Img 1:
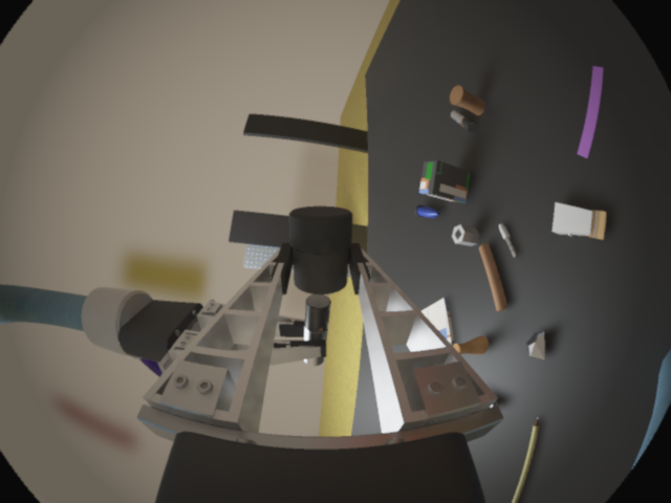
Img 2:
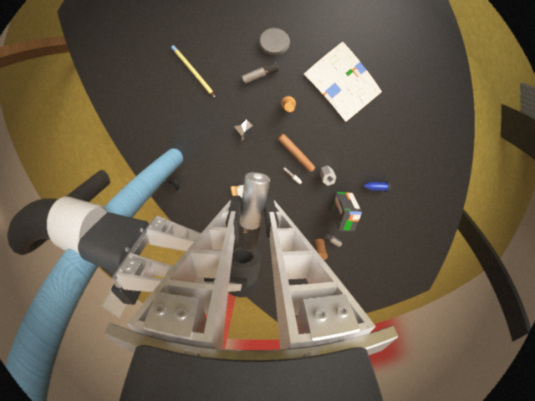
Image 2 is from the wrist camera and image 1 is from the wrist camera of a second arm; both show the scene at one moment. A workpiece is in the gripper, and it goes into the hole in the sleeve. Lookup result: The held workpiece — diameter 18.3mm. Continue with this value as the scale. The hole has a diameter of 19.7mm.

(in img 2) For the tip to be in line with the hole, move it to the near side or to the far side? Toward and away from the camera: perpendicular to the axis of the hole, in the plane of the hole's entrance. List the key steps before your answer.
Img 2: tip at (246, 242), hole at (242, 255)
Img 1: tip at (318, 300), hole at (320, 281)
Let g be the gap along the axis, d the offset away from img 2's camera, and s the offset to the right in img 2
s ≈ 3.5 mm
In img 2 it looks 11.4 mm out along the axis: 0.72 g + 0.7 d - 0.01 s = 11.4
In img 1 it looks -1.4 mm across the axis (right is positive): 1.0 d + 0.01 s = -1.4
Solving: g = 17.3 mm, d = -1.4 mm
Final answer: far side

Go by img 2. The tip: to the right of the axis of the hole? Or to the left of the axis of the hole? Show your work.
Tip at (246, 242), hole at (242, 255)
Gap along the axis ≈ 17.4 mm
Pushed straight in, it lands at (245, 256)
Its miss has a component of 3.6 px right
Scale that way ≈ 1.04 px/mm
Offset = 3.6 / 1.04 = 3.5 mm
Final answer: right

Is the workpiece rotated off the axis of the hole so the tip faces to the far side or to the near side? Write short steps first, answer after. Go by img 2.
Tip at (246, 242)
50 mm back along its center line: (254, 195)
If it were straight, that would be at (249, 192)
The difference has a component of 1.8 px to the near side
At about 0.57 px/mm, that's 1.8 / 0.57 = 3.2 mm
Its tail end leans asin(3.2 / 50) = 4° that way, so its tip points to the far side
Final answer: far side
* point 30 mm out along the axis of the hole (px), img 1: (320, 317)
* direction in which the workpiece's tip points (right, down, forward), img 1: [0.07, -0.91, -0.40]
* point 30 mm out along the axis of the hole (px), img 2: (243, 230)
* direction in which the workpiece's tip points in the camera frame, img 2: [-0.15, 0.85, 0.50]
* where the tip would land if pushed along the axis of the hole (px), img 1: (318, 279)
